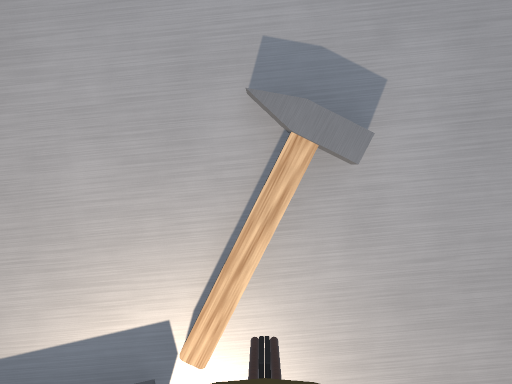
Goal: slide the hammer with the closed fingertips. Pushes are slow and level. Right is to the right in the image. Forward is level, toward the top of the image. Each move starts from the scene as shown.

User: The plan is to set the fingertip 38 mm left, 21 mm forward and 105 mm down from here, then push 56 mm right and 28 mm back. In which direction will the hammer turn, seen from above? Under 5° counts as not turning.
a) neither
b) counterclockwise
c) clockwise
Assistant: b

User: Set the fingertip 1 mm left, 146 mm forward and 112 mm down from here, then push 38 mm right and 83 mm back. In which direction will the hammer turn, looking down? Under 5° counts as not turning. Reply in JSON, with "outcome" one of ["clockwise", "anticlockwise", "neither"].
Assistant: {"outcome": "anticlockwise"}

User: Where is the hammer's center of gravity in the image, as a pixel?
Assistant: (307, 141)

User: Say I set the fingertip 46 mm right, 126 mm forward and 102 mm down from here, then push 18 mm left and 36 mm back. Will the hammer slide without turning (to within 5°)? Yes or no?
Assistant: Yes

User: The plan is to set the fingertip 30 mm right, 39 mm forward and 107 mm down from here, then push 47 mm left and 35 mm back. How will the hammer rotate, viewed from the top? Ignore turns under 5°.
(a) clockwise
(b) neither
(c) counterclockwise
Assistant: a

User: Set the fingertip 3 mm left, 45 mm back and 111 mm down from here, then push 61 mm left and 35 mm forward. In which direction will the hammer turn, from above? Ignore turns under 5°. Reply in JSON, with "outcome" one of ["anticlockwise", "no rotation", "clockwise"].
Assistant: {"outcome": "clockwise"}

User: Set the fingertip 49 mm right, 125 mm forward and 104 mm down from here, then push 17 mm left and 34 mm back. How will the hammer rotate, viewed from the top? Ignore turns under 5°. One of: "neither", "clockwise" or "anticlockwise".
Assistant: neither

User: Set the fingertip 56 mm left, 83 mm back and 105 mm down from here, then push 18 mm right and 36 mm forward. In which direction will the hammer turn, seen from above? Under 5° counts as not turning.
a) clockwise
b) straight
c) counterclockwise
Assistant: b

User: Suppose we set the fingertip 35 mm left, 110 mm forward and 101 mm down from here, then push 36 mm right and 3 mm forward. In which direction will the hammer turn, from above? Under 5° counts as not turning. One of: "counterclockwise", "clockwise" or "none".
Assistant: clockwise
